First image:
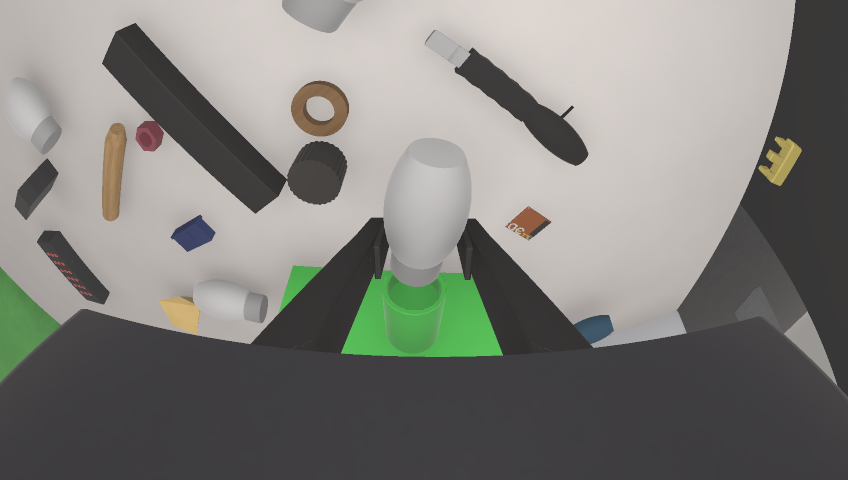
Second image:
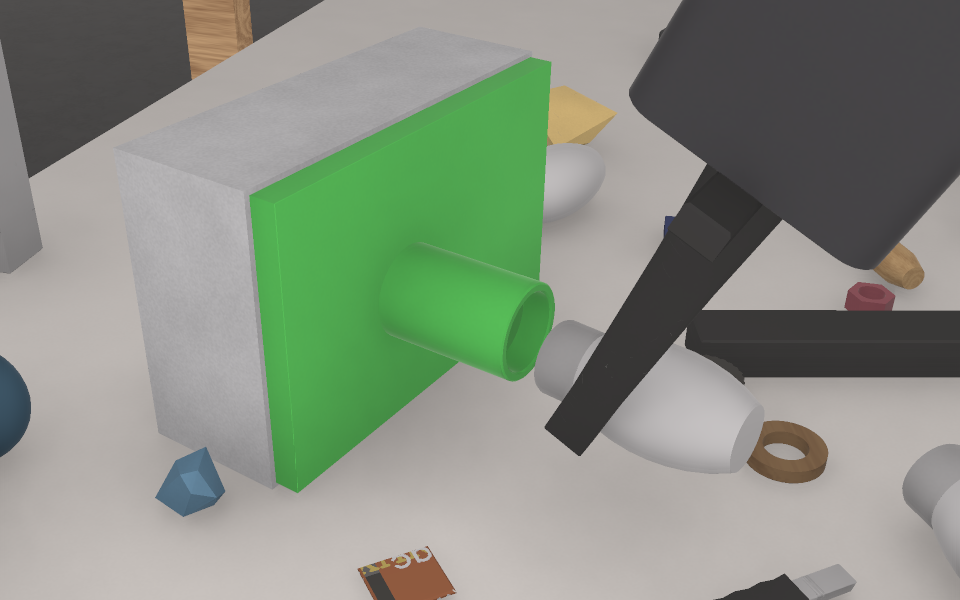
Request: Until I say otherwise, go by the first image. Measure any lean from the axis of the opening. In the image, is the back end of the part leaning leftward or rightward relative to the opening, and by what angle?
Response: Rightward, 5°
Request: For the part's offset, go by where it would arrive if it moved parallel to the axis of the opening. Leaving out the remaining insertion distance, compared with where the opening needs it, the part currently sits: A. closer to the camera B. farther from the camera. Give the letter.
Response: B
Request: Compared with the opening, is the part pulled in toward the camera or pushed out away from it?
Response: Pushed out
